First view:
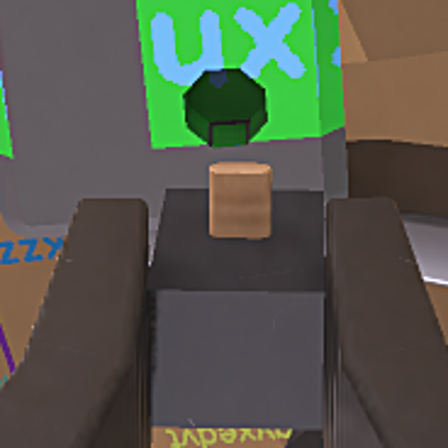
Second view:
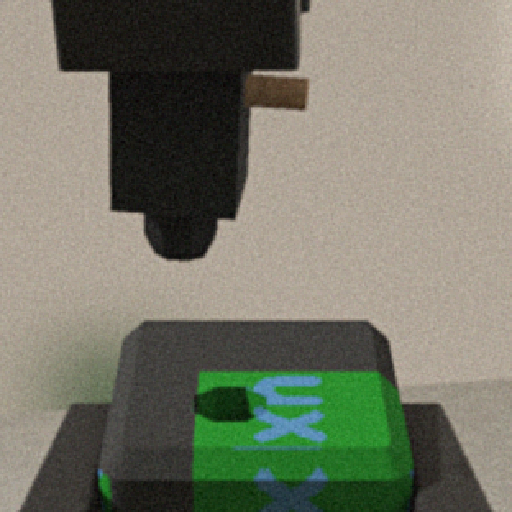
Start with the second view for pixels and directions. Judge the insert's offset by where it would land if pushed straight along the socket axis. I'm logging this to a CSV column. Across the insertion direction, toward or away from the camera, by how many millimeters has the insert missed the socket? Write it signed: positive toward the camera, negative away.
1.6
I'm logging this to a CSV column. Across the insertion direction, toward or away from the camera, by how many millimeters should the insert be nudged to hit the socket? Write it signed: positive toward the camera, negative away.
-1.6
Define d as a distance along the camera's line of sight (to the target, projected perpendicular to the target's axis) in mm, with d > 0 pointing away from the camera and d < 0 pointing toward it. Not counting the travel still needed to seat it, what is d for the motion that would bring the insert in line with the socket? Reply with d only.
1.6
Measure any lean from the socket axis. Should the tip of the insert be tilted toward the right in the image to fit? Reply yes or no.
yes
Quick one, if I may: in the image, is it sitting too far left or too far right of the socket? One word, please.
left
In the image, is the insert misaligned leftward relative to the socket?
Yes
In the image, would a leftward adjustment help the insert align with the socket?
No
